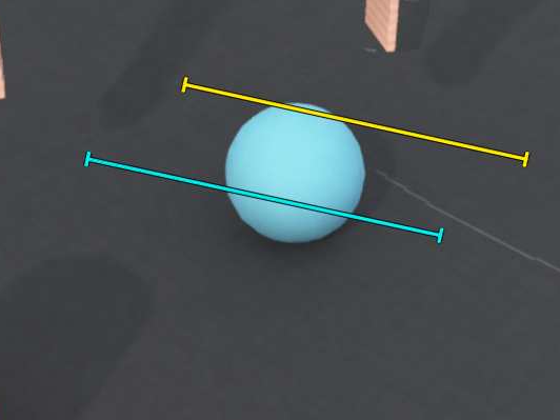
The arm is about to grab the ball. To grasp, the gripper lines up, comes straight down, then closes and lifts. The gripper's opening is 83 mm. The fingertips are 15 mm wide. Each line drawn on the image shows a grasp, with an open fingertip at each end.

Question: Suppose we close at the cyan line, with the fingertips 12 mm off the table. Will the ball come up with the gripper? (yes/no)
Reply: yes
